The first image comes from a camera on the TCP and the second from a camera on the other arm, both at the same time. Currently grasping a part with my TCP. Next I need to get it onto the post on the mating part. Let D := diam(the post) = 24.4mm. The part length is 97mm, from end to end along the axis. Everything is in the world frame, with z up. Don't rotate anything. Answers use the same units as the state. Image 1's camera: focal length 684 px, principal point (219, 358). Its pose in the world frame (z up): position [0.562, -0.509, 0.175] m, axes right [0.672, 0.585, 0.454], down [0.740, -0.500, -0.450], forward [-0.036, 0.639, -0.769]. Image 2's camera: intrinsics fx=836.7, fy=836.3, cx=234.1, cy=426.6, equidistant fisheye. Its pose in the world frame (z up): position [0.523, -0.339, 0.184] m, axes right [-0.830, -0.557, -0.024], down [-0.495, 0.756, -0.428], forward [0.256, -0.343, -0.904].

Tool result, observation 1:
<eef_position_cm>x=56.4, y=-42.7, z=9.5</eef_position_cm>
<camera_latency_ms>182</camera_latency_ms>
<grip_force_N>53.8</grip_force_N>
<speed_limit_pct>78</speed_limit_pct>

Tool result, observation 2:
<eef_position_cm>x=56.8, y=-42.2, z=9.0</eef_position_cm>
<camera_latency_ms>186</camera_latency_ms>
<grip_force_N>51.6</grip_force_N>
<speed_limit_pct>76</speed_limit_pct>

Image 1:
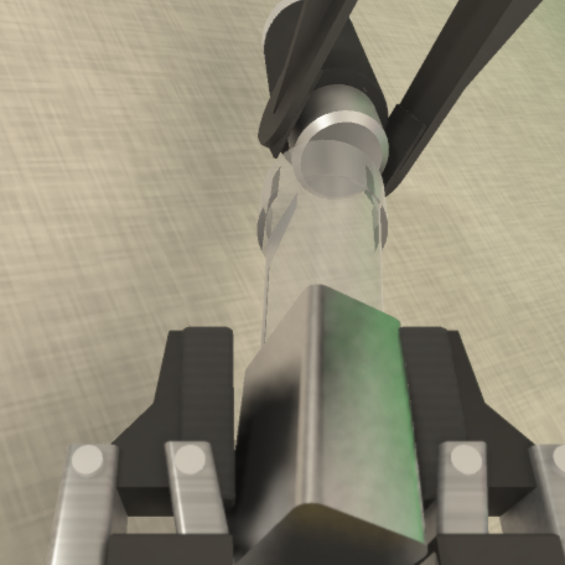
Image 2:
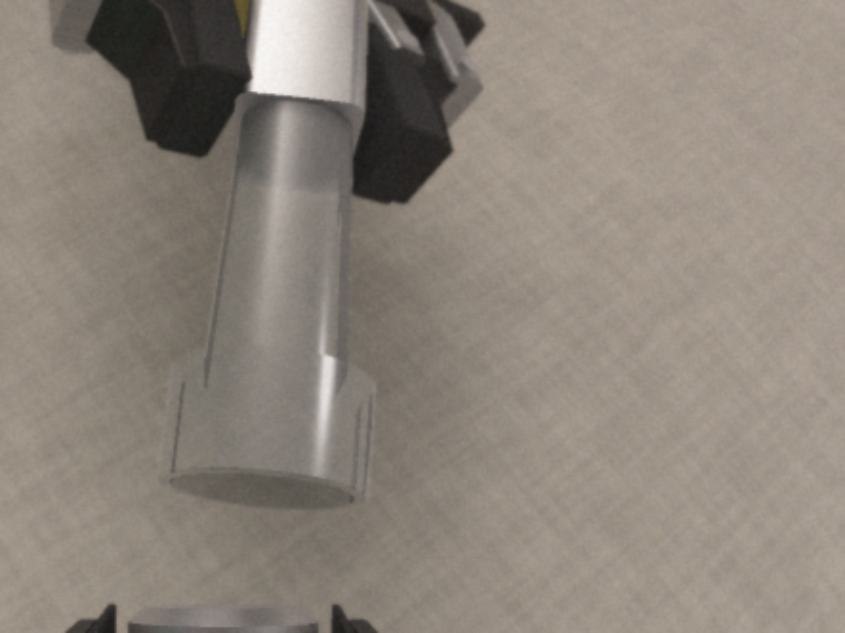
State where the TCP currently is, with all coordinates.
x=56.8, y=-42.2, z=9.0

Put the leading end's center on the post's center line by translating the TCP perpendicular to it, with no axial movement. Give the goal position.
x=57.2, y=-41.8, z=9.4

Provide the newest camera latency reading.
186 ms
